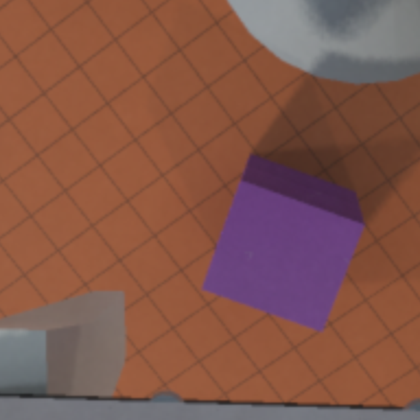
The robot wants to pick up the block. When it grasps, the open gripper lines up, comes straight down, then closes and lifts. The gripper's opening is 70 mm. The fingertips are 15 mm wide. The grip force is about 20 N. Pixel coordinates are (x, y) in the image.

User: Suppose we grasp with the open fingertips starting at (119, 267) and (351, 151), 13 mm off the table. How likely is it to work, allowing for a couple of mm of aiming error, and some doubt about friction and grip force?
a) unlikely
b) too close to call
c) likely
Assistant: b
